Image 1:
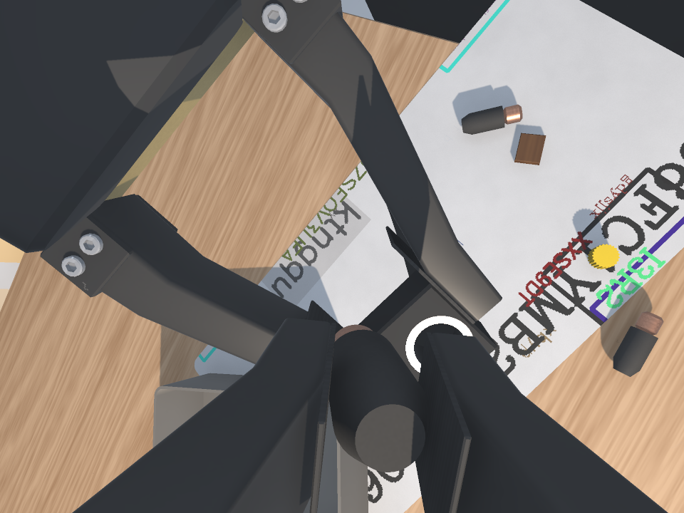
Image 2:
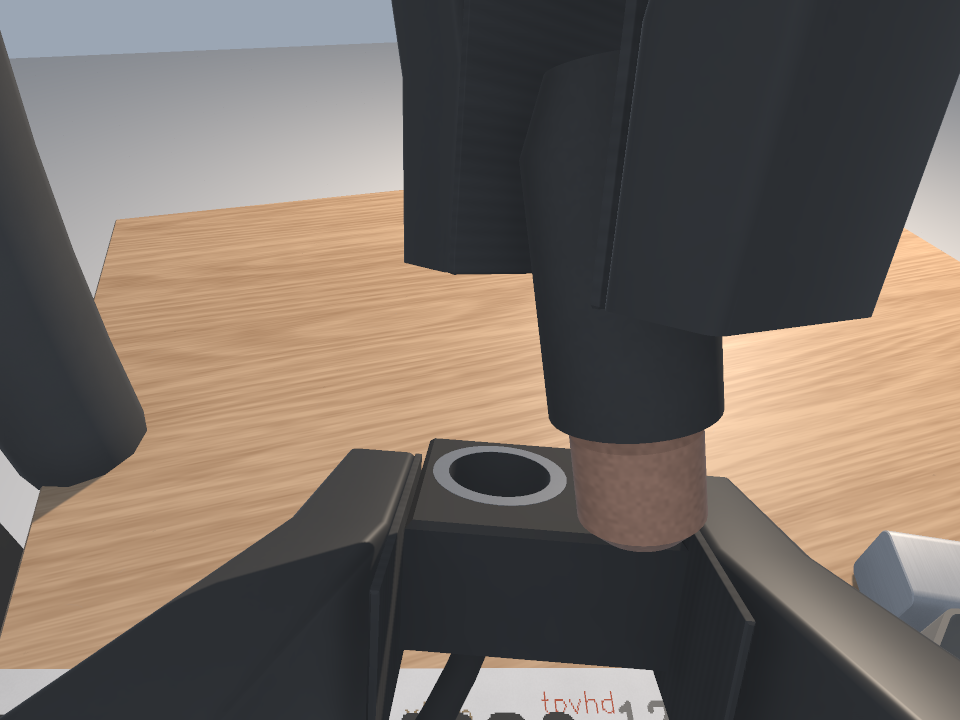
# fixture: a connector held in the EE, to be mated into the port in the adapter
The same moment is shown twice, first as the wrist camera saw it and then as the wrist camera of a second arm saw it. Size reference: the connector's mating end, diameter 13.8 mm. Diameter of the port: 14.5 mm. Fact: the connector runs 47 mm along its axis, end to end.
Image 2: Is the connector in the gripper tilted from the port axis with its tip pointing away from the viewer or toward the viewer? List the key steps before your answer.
If it were straight, the connector would be seen about 62° from end-on
It's seen about 58° from end-on
Its back end leans 62 - 58 = 4° toward the viewer, so its tip points away from the viewer
Answer: away

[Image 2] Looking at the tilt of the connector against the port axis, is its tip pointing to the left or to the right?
right

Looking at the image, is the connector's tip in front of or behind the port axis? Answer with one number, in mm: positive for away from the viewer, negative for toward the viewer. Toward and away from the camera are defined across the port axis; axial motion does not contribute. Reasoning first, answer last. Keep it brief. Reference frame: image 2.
Image 2: tip at (641, 526), port at (499, 472)
Image 1: tip at (354, 347), port at (439, 347)
Let g be the gap along the axis, d the offset away from image 2's camera, and s the offset to the right in image 2
s ≈ 18.1 mm
In image 2 it looks -4.3 mm out along the axis: 0.9 g + 0.42 d - 0.05 s = -4.3
In image 1 it looks -7.6 mm out along the axis: 0.48 g + 0.85 d + 0.21 s = -7.6
Solving: g = 3.4 mm, d = -15.3 mm
Answer: -15.3

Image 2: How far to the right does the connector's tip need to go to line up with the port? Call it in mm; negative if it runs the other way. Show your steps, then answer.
Tip at (641, 526), port at (499, 472)
Gap along the axis ≈ 3.5 mm
Pushed straight in, it lands at (637, 553)
Its miss has a component of 144.3 px to the right
Scale that way ≈ 7.98 px/mm
Offset = 144.3 / 7.98 = 18.1 mm
Answer: -18.1
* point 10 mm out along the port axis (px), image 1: (447, 365)
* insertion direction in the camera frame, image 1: [0.03, -0.26, 0.97]
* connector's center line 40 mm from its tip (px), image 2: (613, 147)
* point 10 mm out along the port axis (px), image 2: (505, 406)
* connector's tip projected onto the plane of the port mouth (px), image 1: (354, 341)

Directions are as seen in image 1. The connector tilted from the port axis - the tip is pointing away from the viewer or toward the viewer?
away
